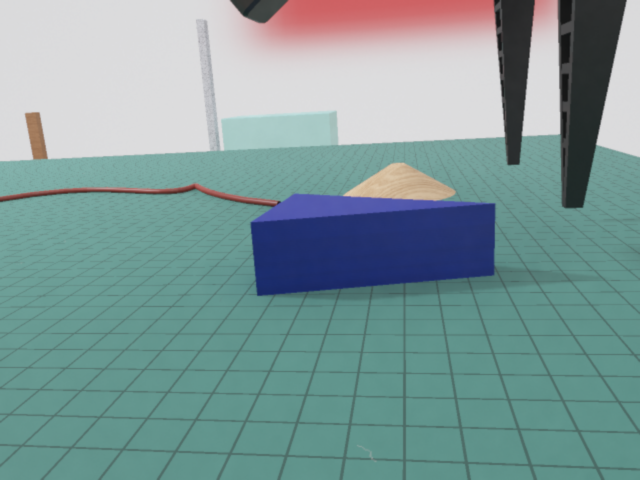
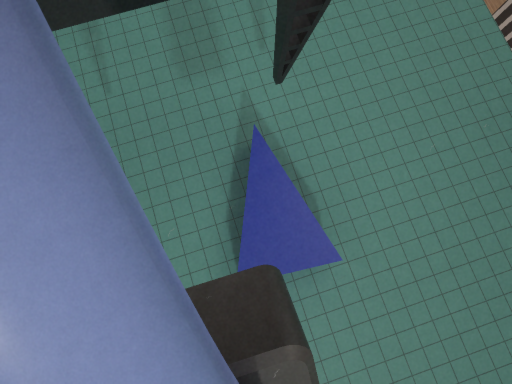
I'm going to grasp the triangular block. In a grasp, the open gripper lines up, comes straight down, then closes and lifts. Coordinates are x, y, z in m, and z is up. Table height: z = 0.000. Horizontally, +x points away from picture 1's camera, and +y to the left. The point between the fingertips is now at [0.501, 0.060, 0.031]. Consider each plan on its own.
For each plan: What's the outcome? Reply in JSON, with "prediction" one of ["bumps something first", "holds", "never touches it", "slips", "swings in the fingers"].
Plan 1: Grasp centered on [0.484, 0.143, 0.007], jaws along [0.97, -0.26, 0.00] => {"prediction": "holds"}
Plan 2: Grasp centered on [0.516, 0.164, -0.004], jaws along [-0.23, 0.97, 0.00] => {"prediction": "bumps something first"}
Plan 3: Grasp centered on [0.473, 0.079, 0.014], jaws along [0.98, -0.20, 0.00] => {"prediction": "never touches it"}
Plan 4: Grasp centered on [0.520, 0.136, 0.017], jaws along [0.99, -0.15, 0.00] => {"prediction": "bumps something first"}
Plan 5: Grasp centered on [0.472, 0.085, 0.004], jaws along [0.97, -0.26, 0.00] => {"prediction": "holds"}
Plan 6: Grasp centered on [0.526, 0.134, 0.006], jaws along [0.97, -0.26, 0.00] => {"prediction": "bumps something first"}
